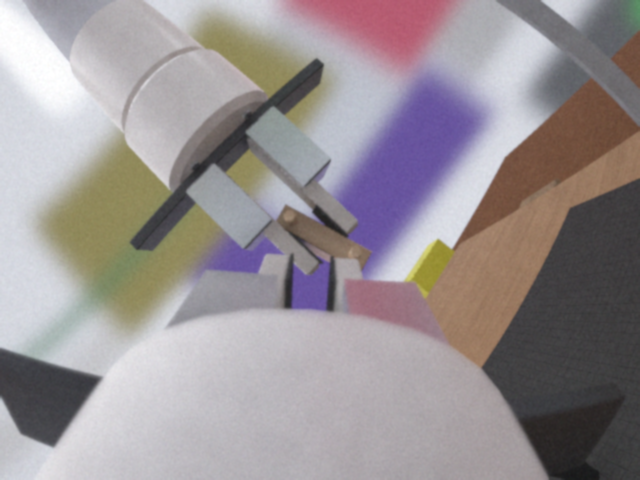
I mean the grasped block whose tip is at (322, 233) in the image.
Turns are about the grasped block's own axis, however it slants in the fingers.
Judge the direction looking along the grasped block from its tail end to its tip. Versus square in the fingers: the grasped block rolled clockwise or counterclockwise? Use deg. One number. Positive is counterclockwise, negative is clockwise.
-14
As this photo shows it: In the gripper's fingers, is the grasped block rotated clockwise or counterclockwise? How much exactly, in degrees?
14° counterclockwise
